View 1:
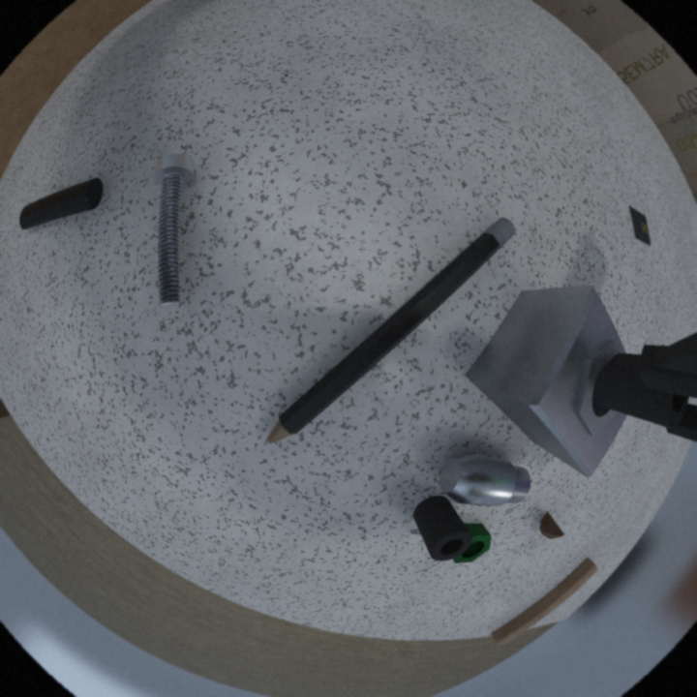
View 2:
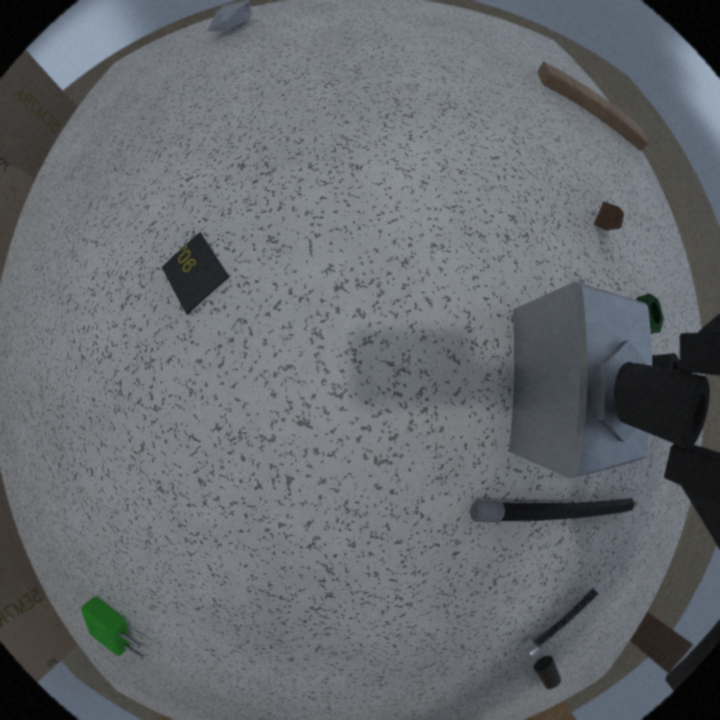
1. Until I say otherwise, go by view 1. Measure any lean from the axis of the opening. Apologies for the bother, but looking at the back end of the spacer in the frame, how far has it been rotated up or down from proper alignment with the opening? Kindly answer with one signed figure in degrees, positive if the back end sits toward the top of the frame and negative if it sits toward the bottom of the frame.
+3°
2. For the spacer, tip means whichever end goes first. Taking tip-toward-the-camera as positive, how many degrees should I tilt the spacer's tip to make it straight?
10 degrees
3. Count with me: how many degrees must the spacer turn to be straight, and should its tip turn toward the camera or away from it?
10 degrees, toward the camera.
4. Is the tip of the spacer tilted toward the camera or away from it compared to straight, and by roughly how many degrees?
Away from the camera, 10°
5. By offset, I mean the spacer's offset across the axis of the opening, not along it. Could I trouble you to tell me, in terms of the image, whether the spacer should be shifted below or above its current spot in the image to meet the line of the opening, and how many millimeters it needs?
Below, 3 mm
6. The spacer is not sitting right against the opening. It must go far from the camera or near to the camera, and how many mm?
Near to the camera, by 1 mm.
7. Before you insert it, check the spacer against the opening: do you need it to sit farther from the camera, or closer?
Closer
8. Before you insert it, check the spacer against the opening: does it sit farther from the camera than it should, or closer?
Farther
